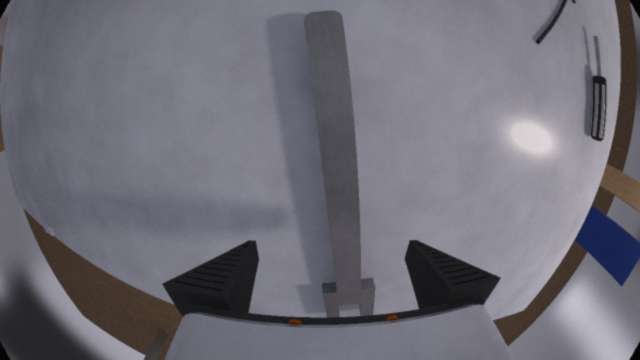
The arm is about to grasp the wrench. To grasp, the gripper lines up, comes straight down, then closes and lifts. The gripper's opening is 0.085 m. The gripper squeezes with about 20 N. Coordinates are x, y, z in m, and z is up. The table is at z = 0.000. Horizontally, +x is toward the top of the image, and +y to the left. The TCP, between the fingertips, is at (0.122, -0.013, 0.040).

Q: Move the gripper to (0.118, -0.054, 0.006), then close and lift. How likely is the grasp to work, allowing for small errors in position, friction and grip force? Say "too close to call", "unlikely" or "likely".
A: too close to call

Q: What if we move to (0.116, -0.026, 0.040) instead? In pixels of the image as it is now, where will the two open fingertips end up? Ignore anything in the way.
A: (281, 258) and (423, 254)

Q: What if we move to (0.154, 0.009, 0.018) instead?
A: (224, 182) and (368, 184)

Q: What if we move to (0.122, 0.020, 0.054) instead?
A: (197, 261) and (356, 271)

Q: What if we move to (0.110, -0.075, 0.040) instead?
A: (367, 265) and (479, 252)

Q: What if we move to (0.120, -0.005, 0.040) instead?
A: (245, 251) and (394, 252)

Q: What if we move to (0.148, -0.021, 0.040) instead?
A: (265, 210) and (429, 210)

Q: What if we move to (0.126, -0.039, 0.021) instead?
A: (305, 225) and (434, 222)
